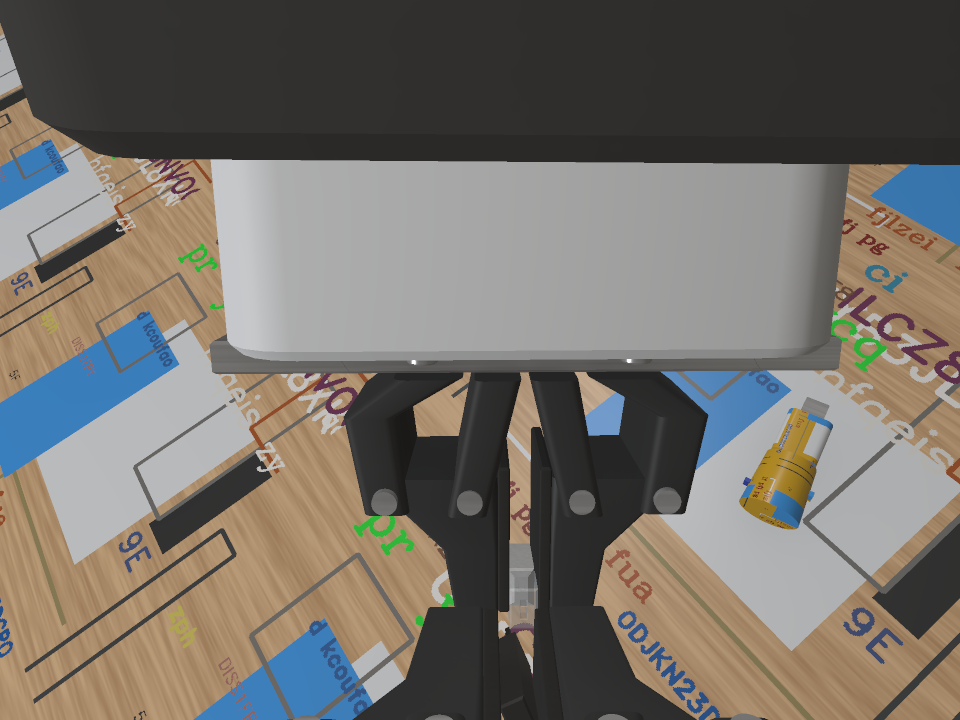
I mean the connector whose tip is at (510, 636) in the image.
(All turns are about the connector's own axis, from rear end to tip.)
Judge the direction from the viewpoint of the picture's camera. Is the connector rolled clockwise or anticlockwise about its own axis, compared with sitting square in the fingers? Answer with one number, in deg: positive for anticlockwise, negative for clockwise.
24
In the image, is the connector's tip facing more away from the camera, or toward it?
away
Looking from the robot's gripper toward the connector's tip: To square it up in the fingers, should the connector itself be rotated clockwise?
yes
